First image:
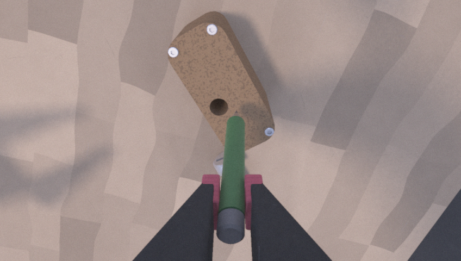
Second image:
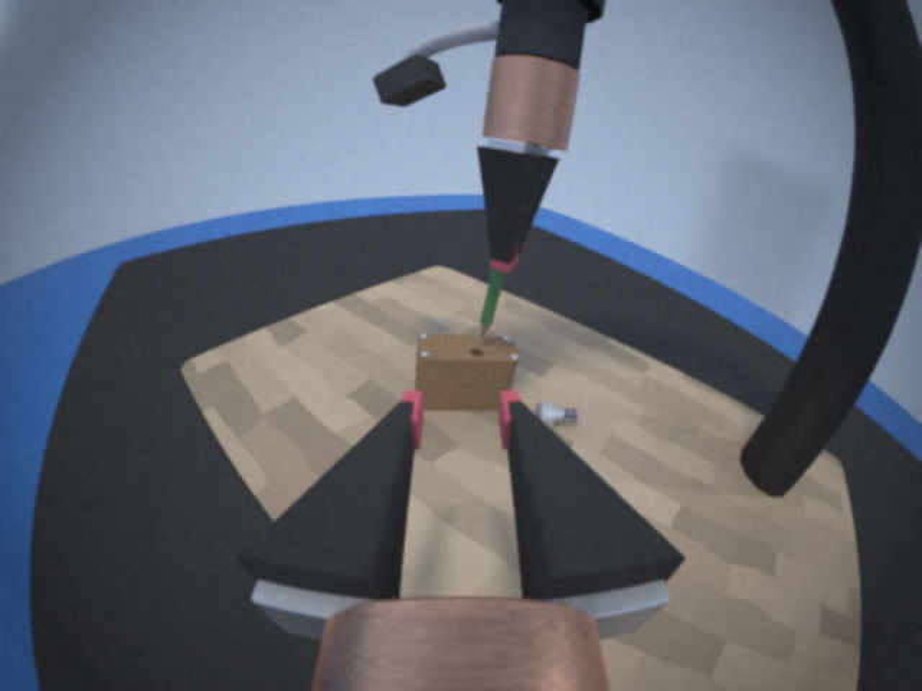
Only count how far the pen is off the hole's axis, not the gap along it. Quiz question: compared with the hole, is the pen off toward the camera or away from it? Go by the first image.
Toward it
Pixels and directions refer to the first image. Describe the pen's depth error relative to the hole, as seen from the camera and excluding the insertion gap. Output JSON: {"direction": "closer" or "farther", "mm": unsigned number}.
{"direction": "closer", "mm": 1.0}
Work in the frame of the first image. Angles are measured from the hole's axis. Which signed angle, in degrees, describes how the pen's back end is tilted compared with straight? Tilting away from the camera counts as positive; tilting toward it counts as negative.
+4°
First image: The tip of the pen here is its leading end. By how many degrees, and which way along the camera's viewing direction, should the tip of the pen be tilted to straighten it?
4° away from the camera
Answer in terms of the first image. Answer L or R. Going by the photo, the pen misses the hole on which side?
R
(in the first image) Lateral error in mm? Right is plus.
10.6 mm
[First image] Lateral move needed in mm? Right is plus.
-10.6 mm
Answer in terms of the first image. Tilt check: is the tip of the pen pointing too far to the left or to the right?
right
